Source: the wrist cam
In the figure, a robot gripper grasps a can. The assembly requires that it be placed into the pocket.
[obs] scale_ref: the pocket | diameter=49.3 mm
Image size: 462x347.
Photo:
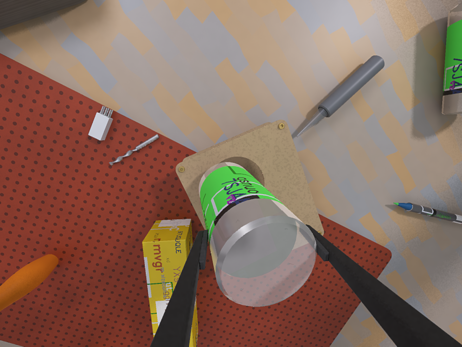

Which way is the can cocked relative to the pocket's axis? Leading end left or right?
Left
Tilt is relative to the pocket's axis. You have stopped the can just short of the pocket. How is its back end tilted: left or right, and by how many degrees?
Right, 8°
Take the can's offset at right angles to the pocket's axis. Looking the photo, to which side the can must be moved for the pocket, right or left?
Right
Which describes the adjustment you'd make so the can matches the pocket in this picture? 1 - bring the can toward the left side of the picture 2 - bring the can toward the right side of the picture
2
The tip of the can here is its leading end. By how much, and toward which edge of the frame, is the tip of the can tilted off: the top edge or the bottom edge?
6° toward the top edge
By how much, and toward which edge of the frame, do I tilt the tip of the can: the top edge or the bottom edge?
6° toward the bottom edge
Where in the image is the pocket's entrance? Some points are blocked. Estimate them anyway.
(236, 184)
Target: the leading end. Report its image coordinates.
(225, 187)
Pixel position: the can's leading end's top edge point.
(225, 164)
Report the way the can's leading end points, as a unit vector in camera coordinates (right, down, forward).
[-0.22, -0.30, 0.93]
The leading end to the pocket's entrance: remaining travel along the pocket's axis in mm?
Hard to tell at this size: probably 1 to 20 mm. A closer look would settle it.
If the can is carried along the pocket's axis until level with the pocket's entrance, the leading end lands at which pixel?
(225, 186)
